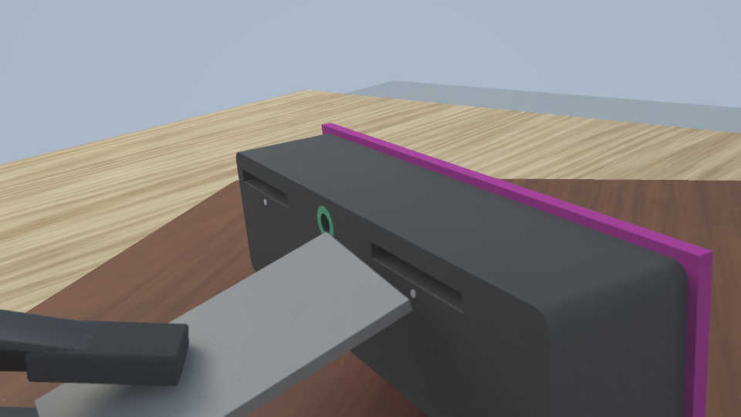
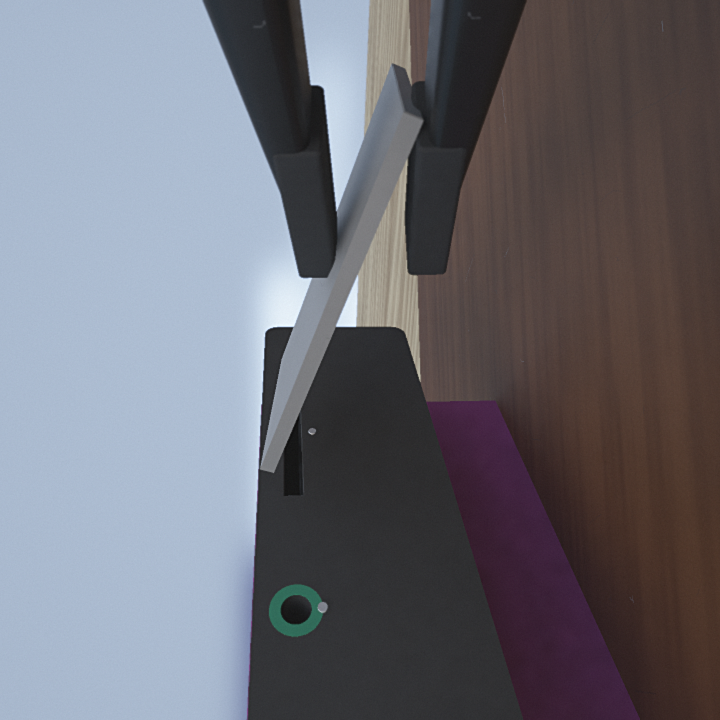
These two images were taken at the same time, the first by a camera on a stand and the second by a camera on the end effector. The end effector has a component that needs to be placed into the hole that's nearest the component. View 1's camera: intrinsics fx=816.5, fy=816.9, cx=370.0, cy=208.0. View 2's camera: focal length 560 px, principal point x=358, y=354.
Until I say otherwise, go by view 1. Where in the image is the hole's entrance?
x=412, y=274
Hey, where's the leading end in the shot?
x=366, y=267
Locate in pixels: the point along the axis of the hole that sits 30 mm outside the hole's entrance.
x=302, y=307
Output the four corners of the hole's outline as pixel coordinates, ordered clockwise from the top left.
x=370, y=242, x=461, y=293, x=462, y=312, x=372, y=258
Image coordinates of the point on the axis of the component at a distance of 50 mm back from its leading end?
x=183, y=378
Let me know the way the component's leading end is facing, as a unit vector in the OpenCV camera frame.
[0.83, -0.48, 0.30]
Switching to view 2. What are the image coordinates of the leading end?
x=277, y=410
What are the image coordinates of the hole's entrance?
x=292, y=432
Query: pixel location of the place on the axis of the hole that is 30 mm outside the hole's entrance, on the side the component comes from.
x=293, y=342
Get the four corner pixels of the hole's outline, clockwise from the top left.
x=284, y=382, x=299, y=382, x=303, y=494, x=284, y=495
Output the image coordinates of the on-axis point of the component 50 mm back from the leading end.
x=344, y=240
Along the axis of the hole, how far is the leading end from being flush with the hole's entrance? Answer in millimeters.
11 mm
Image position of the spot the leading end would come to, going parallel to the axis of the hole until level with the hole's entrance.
x=278, y=440
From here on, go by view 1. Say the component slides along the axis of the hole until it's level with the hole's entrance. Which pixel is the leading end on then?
x=404, y=256
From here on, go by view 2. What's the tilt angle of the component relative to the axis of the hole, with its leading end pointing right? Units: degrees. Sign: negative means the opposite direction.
-16
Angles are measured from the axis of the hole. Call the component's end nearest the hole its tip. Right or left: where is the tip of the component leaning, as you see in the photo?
left
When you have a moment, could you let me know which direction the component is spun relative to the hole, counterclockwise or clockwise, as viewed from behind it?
Clockwise
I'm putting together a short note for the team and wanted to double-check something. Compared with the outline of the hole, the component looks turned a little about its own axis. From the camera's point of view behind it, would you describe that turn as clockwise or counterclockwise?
Clockwise
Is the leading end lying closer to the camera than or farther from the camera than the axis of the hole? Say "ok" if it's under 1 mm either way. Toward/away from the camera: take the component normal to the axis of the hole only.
Closer
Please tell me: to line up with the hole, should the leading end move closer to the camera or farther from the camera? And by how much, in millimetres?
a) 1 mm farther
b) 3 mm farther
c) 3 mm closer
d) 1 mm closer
b
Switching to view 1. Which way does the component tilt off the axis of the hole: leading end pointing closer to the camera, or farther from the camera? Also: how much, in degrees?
Closer, 9°
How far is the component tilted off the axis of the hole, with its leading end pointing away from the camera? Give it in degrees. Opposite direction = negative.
-9
